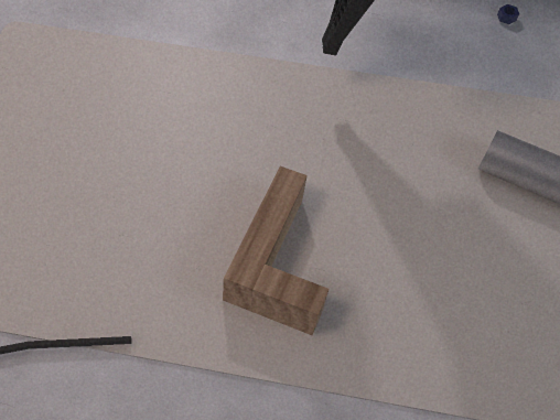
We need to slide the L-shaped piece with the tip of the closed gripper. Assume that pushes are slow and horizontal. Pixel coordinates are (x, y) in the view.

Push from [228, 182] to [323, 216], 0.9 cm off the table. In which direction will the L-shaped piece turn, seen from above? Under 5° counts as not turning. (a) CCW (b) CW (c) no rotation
b
